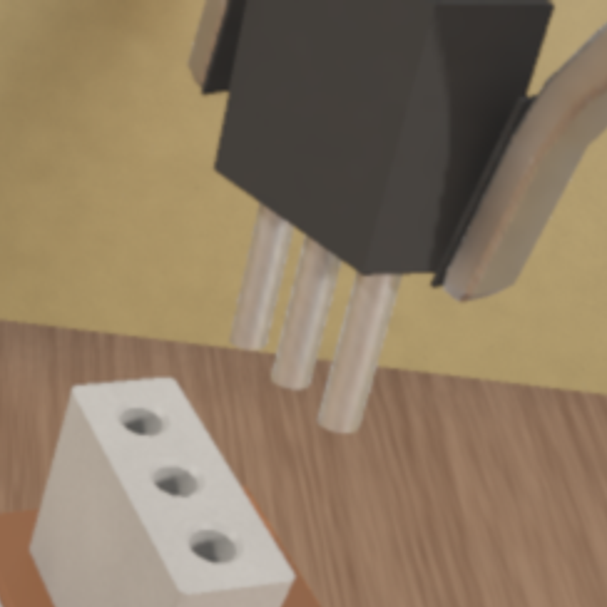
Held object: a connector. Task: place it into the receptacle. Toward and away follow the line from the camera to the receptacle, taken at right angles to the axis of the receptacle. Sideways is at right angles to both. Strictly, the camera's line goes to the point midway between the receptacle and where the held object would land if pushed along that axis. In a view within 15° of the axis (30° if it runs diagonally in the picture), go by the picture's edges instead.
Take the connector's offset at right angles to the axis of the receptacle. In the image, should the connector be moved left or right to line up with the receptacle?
Left

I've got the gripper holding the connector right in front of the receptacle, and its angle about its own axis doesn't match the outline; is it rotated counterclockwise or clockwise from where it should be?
It's rotated 3° clockwise from where it should be.

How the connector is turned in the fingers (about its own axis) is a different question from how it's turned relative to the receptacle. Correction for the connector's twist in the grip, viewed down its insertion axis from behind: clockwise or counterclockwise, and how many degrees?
Counterclockwise 15°

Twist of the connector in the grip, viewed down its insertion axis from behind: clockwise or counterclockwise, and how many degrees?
Clockwise 15°

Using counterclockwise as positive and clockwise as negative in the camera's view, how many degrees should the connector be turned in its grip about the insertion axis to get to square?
+15°

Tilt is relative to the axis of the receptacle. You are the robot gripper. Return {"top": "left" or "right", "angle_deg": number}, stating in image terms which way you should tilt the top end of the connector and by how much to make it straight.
{"top": "right", "angle_deg": 7}

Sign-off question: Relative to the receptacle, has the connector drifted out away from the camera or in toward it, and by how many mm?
Out away from the camera, 7.7 mm

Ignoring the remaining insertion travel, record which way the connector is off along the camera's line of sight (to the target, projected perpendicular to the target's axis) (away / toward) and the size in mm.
Away, 7.7 mm

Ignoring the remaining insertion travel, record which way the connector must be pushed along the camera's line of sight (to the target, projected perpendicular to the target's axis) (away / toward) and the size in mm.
Toward, 7.7 mm

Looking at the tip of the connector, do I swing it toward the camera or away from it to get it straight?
Away

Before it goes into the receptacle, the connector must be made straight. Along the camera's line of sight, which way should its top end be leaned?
Toward the camera
